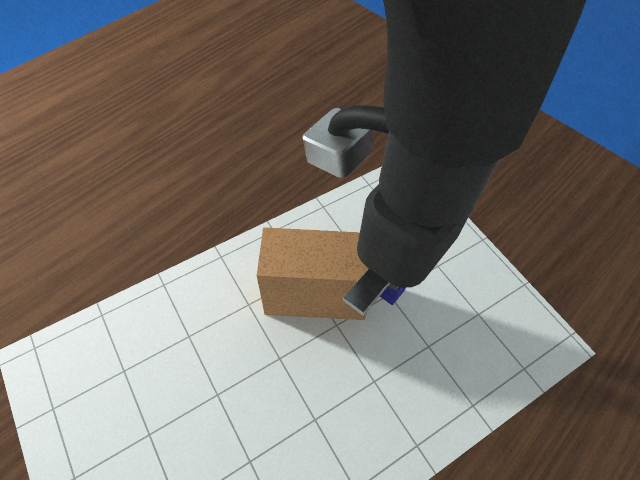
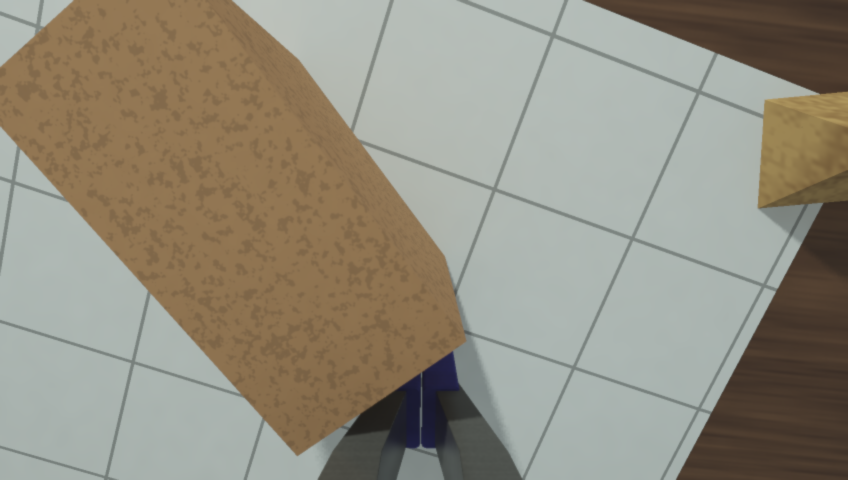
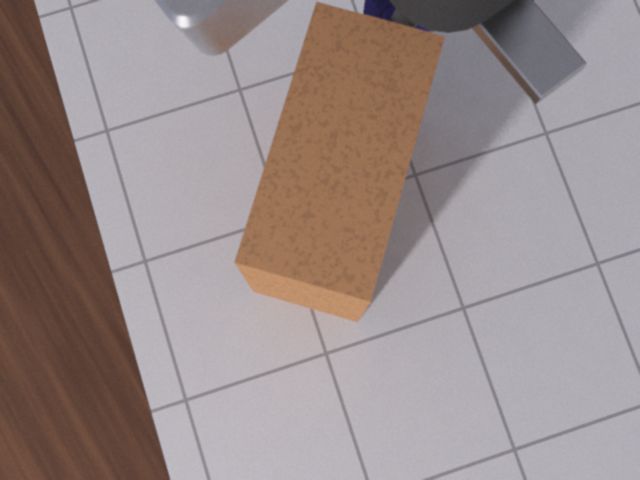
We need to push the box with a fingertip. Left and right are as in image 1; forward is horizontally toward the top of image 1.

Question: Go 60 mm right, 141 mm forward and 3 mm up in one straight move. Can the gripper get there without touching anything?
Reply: Yes
